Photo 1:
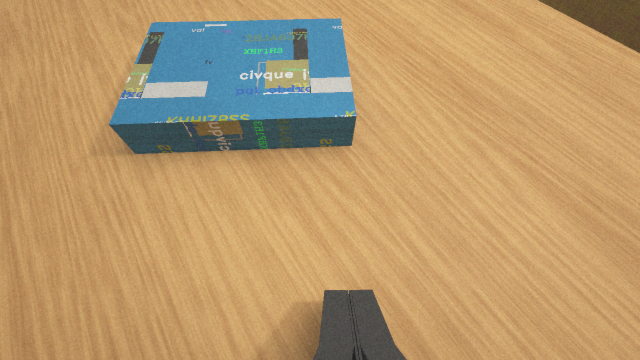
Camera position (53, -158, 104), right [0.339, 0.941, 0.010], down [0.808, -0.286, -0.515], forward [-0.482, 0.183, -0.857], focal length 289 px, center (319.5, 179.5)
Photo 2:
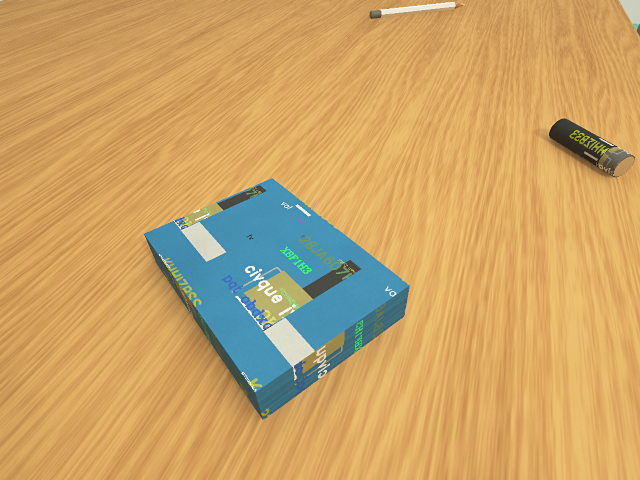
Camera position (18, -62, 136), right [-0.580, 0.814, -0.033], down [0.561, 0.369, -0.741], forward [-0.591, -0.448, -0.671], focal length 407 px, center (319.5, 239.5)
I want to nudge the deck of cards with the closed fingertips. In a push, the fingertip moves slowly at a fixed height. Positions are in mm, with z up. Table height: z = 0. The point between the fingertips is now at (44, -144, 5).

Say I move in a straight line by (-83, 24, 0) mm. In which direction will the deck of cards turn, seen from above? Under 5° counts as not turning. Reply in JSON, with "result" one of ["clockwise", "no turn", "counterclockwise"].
{"result": "counterclockwise"}
